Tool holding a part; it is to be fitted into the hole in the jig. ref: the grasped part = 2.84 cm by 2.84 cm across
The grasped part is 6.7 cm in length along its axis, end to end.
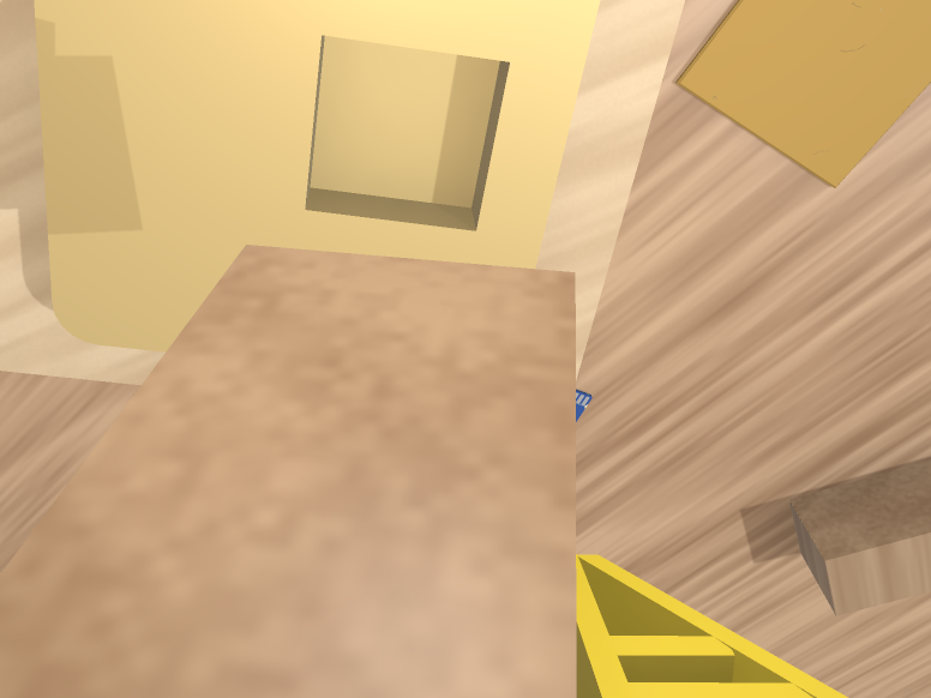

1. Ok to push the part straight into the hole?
Not yet. Tilt the part's tail end 11° to the right, pivoting on its tip. Turn it 8° clockwise, as seen from its tail end. Then slide it straight in.
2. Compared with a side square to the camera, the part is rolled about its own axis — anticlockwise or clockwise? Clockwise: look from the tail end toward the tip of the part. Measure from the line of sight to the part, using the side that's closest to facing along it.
Anticlockwise
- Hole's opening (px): (403,138)
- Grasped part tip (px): (406,391)
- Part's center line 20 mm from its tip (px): (358,556)
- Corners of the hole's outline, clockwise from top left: (321,35), (510,62), (476,231), (305,209)
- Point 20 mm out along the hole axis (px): (405,184)
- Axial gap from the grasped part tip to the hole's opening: 70.6 mm
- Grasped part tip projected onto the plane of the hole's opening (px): (400,140)
